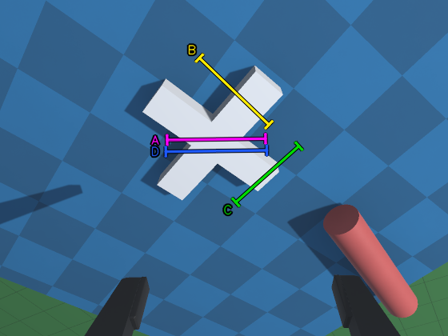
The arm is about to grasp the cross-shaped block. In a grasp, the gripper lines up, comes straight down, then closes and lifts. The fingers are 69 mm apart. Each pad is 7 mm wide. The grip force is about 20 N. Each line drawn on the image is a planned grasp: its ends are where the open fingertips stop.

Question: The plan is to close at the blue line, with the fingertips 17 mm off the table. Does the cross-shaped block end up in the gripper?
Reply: No.
